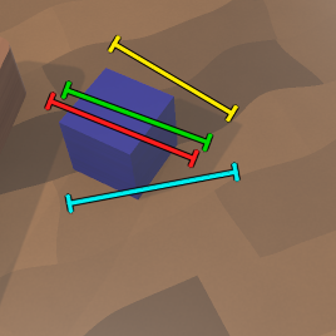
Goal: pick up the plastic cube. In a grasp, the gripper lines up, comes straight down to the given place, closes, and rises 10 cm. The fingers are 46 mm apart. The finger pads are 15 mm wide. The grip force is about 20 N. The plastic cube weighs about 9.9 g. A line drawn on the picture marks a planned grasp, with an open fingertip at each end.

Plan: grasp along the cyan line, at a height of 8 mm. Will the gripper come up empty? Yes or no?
Yes
